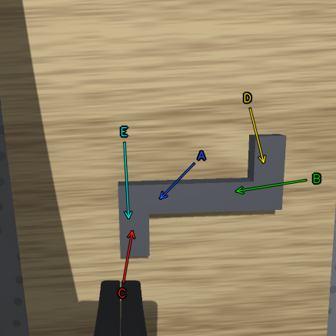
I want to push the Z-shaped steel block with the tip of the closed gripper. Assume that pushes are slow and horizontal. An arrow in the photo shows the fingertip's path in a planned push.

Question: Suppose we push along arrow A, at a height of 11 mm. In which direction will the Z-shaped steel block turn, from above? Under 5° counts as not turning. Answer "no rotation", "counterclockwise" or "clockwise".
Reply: counterclockwise
